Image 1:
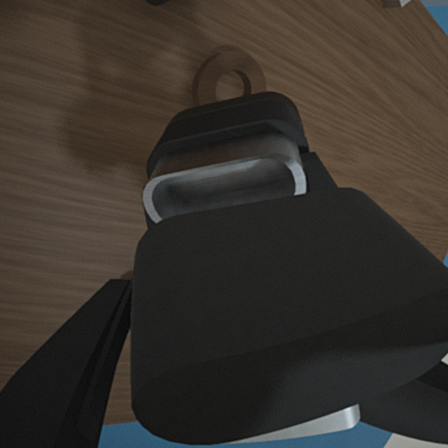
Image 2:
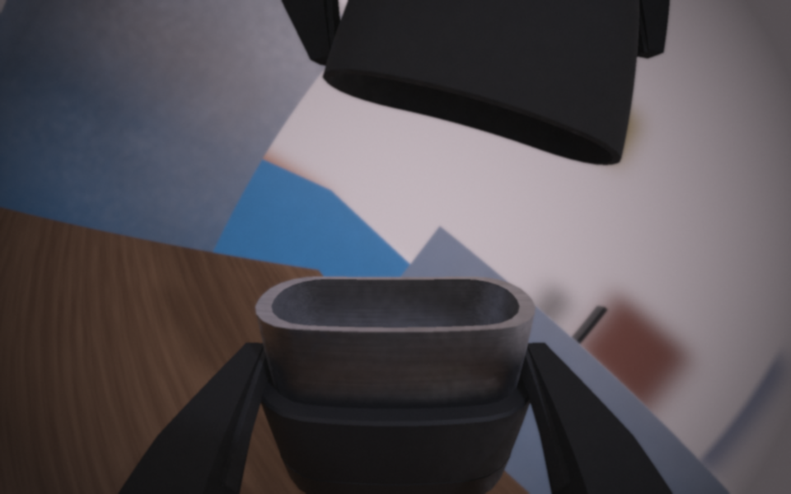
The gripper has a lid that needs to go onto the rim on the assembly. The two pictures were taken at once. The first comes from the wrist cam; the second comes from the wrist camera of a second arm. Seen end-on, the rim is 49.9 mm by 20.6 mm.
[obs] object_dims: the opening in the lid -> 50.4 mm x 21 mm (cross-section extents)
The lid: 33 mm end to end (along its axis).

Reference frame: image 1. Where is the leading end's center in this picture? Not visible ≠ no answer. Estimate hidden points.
(264, 250)

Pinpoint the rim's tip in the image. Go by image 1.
(221, 195)

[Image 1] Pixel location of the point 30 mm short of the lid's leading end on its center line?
(319, 364)

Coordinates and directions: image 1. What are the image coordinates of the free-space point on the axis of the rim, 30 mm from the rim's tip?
(211, 268)

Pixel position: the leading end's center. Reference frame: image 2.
(473, 115)

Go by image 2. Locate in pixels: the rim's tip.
(395, 299)

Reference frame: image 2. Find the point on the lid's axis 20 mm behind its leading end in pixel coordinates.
(496, 18)

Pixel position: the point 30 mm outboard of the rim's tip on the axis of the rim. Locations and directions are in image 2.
(395, 120)

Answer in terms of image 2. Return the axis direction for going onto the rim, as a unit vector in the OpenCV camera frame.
[0.00, 0.95, 0.30]

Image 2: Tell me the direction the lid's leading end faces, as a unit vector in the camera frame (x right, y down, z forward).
[-0.25, 0.94, 0.24]

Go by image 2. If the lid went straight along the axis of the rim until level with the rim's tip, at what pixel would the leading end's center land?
(464, 289)

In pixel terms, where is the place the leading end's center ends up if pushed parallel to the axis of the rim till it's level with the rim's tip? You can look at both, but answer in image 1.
(261, 174)

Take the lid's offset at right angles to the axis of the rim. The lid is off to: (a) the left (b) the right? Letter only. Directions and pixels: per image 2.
b

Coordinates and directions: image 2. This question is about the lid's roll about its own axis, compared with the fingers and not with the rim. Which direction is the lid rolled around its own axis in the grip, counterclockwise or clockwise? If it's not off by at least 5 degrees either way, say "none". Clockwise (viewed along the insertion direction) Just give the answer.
none

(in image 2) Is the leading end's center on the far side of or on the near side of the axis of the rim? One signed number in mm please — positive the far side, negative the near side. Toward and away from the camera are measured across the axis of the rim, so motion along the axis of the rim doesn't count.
5.7

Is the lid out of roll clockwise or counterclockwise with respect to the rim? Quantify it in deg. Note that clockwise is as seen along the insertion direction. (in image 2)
clockwise, 10 degrees

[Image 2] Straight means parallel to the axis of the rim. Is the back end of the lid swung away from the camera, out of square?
Yes

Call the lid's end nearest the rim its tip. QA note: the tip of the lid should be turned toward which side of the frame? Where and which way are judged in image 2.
Right

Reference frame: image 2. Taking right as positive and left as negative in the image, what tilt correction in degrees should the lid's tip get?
14°

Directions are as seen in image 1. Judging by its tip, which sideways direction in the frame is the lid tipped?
Left

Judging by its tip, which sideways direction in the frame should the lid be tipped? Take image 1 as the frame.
Right

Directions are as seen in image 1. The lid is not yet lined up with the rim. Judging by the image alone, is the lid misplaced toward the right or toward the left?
Toward the right
